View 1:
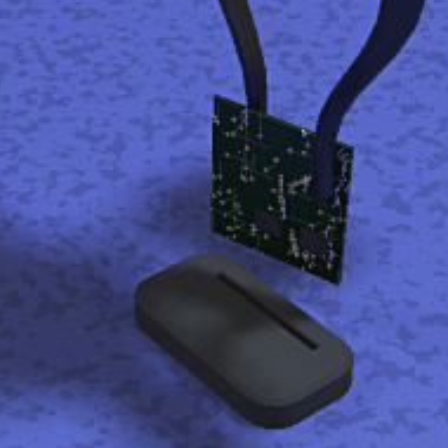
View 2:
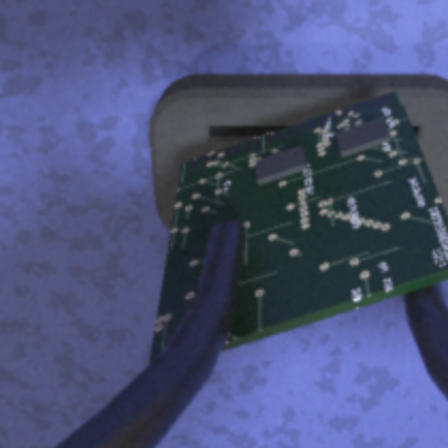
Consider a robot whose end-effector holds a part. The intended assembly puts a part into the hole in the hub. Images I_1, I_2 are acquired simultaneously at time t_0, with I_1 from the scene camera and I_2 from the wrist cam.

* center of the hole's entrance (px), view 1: [265, 308]
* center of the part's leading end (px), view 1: [274, 256]
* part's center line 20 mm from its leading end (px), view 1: [277, 203]
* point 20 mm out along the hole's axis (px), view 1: [267, 252]
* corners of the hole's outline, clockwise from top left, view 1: [215, 273], [221, 270], [319, 345], [312, 349]
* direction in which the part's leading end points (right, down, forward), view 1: [0.03, 0.75, 0.66]
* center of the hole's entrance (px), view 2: [313, 132]
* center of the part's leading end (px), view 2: [290, 129]
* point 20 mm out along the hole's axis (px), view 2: [312, 181]
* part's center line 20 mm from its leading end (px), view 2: [295, 191]
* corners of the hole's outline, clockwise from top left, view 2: [208, 127], [419, 127], [418, 137], [208, 137]
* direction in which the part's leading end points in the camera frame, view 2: [-0.08, -0.42, 0.90]
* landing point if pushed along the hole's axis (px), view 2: [292, 102]
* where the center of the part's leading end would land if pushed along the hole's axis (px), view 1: [273, 292]

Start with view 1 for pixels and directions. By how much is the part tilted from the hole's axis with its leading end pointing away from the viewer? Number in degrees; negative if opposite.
6

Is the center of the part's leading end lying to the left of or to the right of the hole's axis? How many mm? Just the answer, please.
2 mm right

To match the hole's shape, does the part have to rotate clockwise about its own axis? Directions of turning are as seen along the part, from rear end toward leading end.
yes

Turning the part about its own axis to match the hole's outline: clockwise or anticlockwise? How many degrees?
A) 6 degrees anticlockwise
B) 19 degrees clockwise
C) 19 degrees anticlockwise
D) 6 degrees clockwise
B

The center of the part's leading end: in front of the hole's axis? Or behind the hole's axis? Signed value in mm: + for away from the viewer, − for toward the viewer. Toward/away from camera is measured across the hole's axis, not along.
7

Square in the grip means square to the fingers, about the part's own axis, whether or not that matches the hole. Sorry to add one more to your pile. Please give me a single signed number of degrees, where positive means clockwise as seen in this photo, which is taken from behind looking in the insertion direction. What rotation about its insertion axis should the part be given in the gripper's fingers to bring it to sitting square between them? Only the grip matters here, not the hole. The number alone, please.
19

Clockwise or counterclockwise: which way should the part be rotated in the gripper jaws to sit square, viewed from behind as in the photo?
Clockwise

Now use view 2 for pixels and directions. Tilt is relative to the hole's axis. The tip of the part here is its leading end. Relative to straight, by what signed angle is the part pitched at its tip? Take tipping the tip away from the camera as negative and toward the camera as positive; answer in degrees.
+3°

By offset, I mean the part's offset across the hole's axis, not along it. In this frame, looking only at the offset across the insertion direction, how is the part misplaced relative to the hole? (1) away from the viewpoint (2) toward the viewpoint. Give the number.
2

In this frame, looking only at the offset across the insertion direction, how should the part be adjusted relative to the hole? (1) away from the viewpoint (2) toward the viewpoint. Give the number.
1
